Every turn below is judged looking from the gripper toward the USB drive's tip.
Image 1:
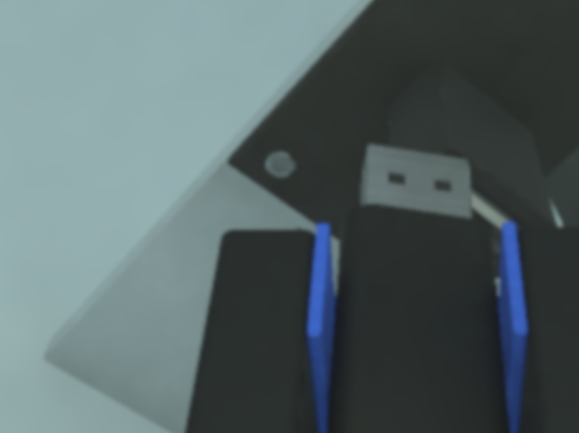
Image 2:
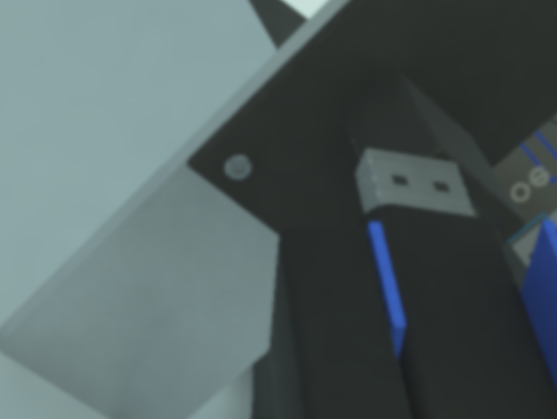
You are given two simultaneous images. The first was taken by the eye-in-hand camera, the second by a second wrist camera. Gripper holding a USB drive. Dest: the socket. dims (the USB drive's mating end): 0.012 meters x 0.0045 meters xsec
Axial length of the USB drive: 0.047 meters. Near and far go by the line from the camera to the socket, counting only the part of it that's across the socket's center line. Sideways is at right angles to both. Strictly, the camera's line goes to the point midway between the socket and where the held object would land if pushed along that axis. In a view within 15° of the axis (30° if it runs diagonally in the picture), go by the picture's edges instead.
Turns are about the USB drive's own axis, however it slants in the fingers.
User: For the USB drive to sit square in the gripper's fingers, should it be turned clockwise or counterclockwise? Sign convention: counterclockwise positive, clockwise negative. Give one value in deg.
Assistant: 12
